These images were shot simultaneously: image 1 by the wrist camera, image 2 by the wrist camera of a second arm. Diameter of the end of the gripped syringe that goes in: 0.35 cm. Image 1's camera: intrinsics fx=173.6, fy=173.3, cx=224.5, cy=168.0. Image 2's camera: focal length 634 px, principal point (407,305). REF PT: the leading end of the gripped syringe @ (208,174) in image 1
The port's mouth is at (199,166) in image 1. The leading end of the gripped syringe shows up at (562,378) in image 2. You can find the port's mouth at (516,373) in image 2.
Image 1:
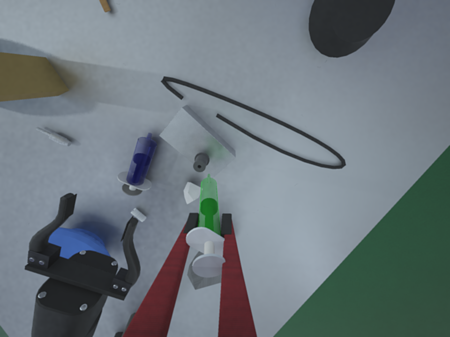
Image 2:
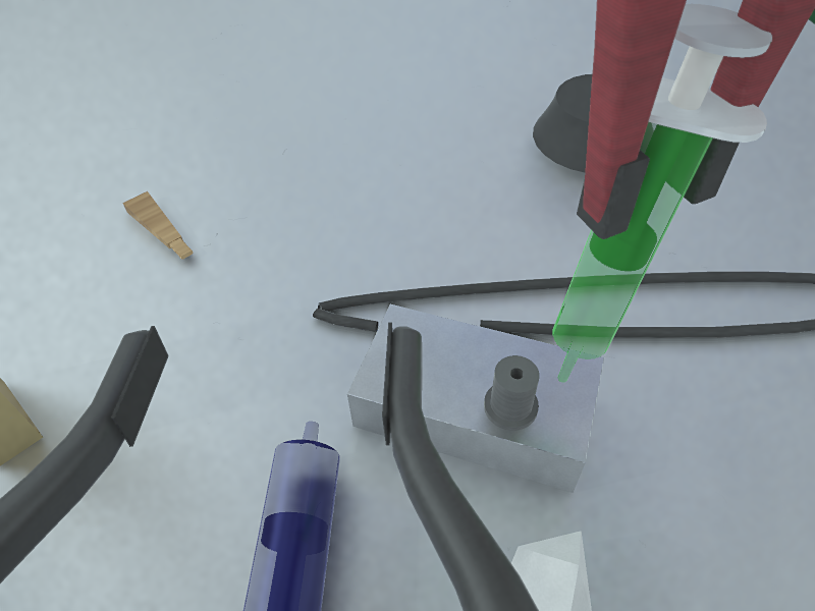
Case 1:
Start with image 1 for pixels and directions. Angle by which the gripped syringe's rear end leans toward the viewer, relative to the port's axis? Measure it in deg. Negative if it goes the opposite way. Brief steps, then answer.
Leading end at (208,174)
50 mm back along its center line: (209,203)
If it were straight, that would be at (201,204)
The difference has a component of 2.1 px toward the viewer
At about 0.94 px/mm, that's 2.1 / 0.94 = 2.2 mm
Its rear end leans asin(2.2 / 50) = 3° that way, so its leading end points away from the viewer
Answer: 3
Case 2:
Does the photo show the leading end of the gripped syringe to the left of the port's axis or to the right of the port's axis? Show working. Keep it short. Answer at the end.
Leading end at (208,174), port at (199,166)
Gap along the axis ≈ 2.1 mm
Pushed straight in, it lands at (209,173)
Its miss has a component of 11.5 px to the right
Scale that way ≈ 0.92 px/mm
Offset = 11.5 / 0.92 = 12.5 mm
Answer: right
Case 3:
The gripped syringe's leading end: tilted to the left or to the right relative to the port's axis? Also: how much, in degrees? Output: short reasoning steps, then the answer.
Leading end at (208,174)
50 mm back along its center line: (209,203)
If it were straight, that would be at (201,204)
The difference has a component of 7.2 px to the right
At about 1.19 px/mm, that's 7.2 / 1.19 = 6.1 mm
Its rear end leans asin(6.1 / 50) = 7° that way, so its leading end points to the left
Answer: 7° left
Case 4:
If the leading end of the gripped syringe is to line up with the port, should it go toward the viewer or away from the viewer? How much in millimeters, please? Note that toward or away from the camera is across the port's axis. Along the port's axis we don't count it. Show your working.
Image 1: leading end at (208,174), port at (199,166)
Image 2: leading end at (562,378), port at (516,373)
Let g be the gap along the axis, d the offset away from image 1's camera, and s the offset to the right in image 1
s ≈ 12.4 mm
In image 1 it looks 4.6 mm out along the axis: 0.48 g + 0.87 d - 0.06 s = 4.6
In image 2 it looks 1.1 mm out along the axis: 0.57 g - 0.76 d + 0.3 s = 1.1
Solving: g = 2.1 mm, d = 5.0 mm
Answer: 5.0 mm toward
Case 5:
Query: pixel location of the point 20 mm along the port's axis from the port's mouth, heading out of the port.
(195,175)
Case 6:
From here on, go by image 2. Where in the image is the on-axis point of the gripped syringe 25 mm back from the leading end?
(586,323)
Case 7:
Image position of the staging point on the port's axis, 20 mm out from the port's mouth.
(524,333)
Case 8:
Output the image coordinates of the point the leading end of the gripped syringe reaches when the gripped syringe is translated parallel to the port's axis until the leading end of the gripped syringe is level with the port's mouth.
(561,382)
